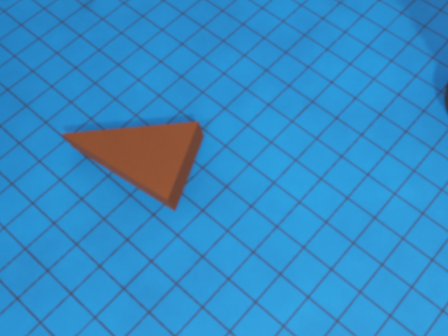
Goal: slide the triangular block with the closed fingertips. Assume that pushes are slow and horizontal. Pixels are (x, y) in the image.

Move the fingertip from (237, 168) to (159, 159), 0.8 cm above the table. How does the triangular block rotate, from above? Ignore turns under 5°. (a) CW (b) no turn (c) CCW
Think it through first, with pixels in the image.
In the image, it goes mostly left.
The center of mass is at (146, 157).
The push's line passes through the center of mass.
Pushing left, through the center of mass, slides it with almost no turn.
Answer: b
